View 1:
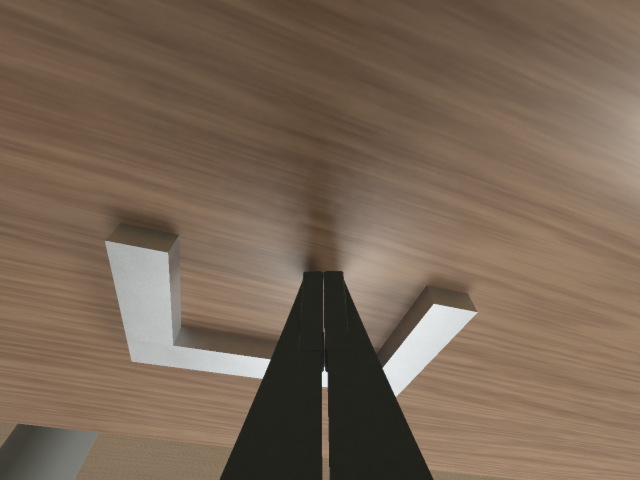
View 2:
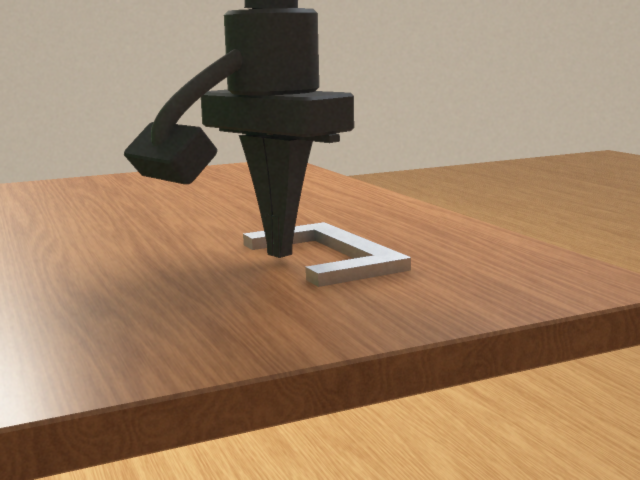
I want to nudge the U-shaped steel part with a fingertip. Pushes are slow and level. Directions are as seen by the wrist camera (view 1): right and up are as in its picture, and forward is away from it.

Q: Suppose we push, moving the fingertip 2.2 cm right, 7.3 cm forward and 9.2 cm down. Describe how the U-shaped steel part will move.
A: It slides, and turns clockwise by about 30° (seen from above).

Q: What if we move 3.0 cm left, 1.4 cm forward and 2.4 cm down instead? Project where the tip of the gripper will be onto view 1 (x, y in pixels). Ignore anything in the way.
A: (254, 332)
